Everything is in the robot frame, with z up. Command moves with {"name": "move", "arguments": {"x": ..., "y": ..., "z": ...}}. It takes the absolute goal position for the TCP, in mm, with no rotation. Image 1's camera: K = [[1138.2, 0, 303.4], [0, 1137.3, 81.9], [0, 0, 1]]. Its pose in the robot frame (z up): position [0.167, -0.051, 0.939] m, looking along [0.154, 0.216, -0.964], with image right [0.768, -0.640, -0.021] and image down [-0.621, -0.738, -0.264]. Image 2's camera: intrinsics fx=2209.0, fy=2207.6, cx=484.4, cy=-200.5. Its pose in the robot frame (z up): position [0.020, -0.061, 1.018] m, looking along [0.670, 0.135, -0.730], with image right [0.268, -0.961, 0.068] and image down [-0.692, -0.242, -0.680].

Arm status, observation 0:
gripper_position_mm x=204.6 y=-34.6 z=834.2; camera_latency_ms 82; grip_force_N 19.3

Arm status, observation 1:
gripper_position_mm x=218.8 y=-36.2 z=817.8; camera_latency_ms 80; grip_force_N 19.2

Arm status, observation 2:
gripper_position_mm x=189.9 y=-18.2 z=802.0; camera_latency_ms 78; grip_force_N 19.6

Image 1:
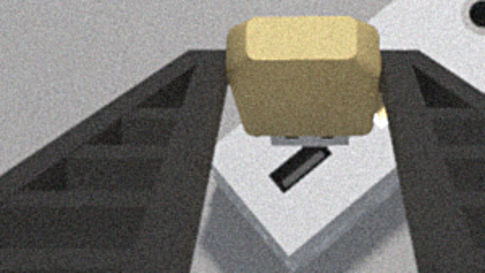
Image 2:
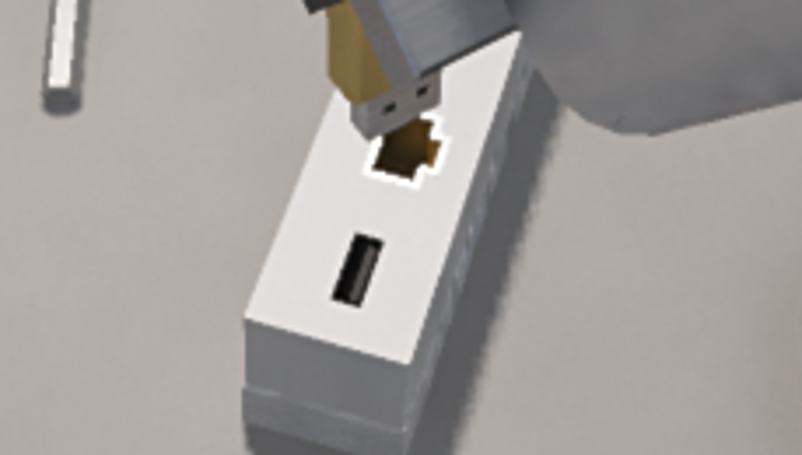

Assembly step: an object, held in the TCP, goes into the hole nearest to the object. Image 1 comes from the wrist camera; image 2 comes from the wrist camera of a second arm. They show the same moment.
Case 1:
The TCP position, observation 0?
x=204.6 y=-34.6 z=834.2
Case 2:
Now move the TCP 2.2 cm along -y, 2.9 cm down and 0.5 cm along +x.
{"name": "move", "arguments": {"x": 194.9, "y": -40.2, "z": 773.0}}
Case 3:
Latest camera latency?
78 ms
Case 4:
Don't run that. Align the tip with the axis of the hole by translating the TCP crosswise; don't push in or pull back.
{"name": "move", "arguments": {"x": 190.2, "y": -13.9, "z": 802.0}}
